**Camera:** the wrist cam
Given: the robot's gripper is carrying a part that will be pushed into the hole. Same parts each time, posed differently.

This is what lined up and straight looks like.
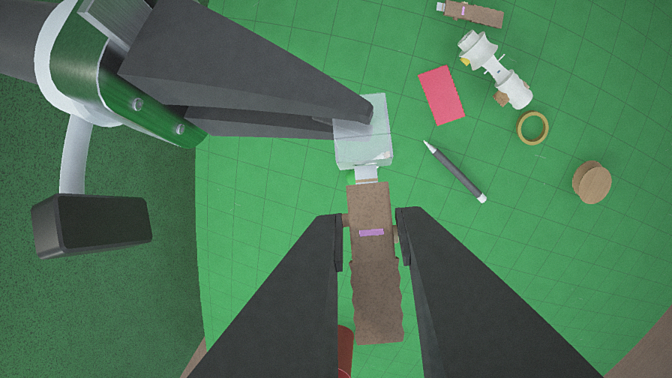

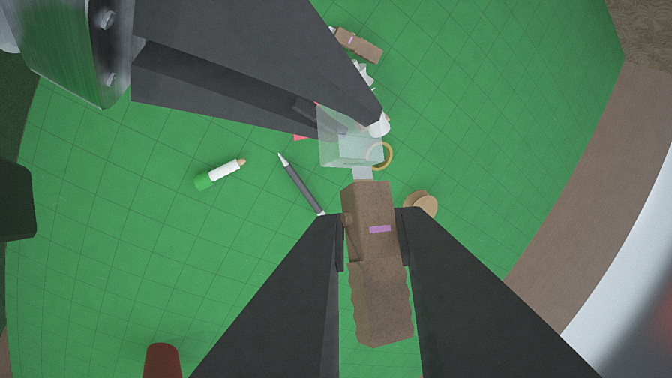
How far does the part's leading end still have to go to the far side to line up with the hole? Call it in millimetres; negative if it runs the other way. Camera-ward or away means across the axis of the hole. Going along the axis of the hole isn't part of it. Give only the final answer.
0.7

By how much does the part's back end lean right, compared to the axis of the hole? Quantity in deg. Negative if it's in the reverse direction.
3

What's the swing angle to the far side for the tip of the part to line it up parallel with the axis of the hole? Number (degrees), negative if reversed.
-5
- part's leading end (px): (360, 167)
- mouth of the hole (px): (352, 164)
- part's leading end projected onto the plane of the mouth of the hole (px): (360, 163)
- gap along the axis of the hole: 1.5 mm

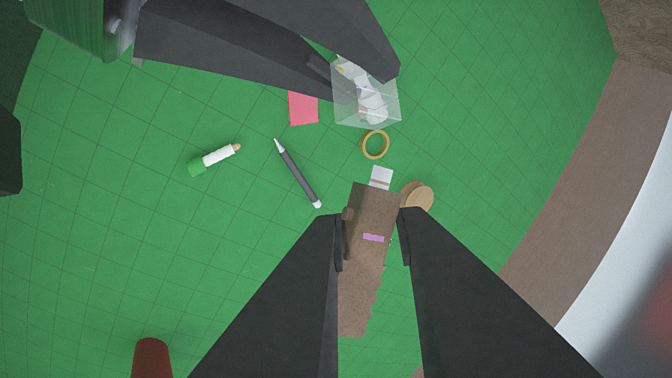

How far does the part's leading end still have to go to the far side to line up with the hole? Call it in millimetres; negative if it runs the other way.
-4.2

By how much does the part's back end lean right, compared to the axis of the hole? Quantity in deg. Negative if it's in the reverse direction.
-21

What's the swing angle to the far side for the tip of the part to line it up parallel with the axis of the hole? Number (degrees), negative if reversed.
7
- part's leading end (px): (382, 167)
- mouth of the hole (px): (369, 122)
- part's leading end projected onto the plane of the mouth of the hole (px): (378, 125)
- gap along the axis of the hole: 15.3 mm

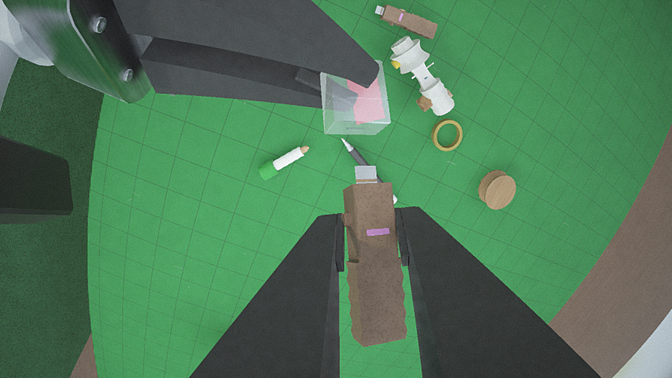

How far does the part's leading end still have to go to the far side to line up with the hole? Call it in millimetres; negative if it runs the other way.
-8.1

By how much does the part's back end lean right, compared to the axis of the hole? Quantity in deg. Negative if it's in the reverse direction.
0

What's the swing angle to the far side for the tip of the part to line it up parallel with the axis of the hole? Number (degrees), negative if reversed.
0
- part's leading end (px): (364, 166)
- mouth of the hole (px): (357, 129)
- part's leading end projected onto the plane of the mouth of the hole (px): (361, 135)
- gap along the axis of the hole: 11.2 mm

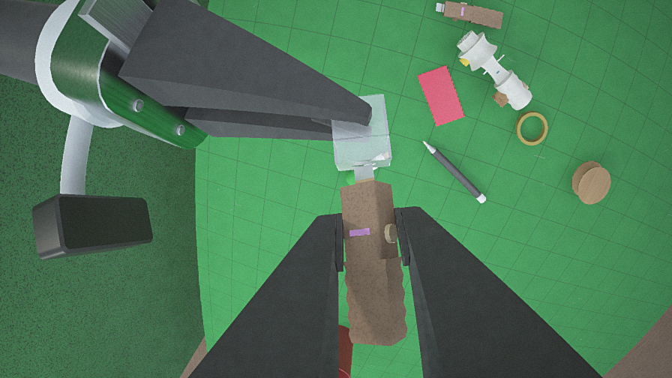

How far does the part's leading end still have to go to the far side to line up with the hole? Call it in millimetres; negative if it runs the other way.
0.1

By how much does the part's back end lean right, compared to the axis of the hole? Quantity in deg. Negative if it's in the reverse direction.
0

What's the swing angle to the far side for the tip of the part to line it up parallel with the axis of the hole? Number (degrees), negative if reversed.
-3
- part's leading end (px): (364, 166)
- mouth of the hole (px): (363, 165)
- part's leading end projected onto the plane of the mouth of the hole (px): (363, 165)
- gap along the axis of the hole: 0.4 mm

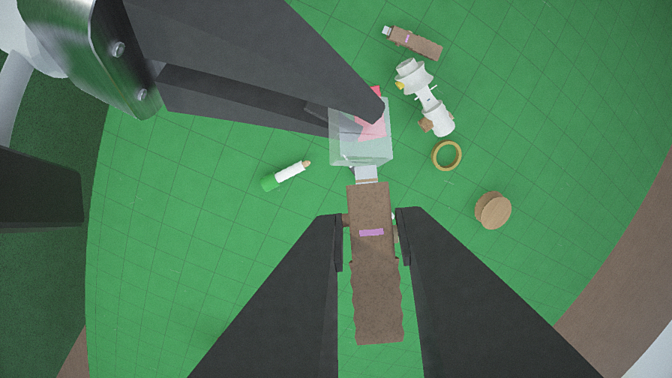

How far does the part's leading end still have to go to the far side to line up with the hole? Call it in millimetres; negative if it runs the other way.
1.0

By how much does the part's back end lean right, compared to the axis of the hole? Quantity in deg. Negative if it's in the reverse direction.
3

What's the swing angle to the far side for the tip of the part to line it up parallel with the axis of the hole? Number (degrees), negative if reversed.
1
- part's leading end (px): (365, 166)
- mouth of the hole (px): (360, 162)
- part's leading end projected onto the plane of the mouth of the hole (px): (365, 161)
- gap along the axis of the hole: 1.6 mm

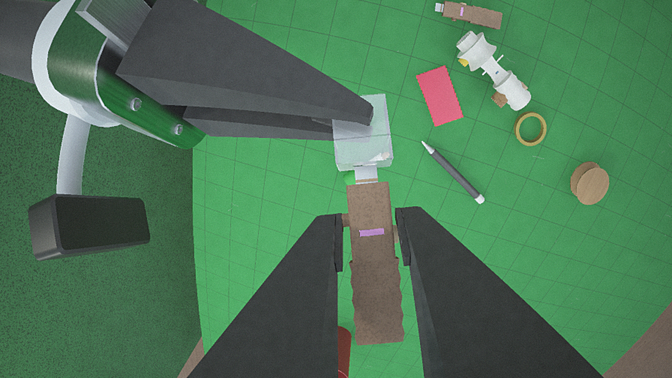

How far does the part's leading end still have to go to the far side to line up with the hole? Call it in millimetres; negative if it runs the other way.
-0.4

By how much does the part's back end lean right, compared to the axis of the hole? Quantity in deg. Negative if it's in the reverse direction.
0

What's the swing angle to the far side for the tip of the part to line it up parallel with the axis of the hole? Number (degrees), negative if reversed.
0
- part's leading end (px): (365, 166)
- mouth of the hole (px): (364, 165)
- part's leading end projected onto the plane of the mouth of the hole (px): (365, 165)
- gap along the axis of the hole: 0.2 mm

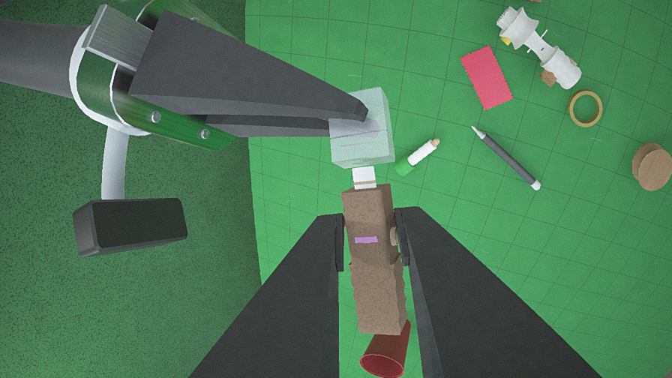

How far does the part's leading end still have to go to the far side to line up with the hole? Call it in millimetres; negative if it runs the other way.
1.1

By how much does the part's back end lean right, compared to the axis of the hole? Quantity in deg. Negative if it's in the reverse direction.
3

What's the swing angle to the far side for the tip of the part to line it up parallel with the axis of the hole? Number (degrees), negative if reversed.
14
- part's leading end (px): (363, 167)
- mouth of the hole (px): (364, 162)
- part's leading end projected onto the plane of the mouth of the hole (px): (362, 162)
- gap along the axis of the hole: 1.7 mm
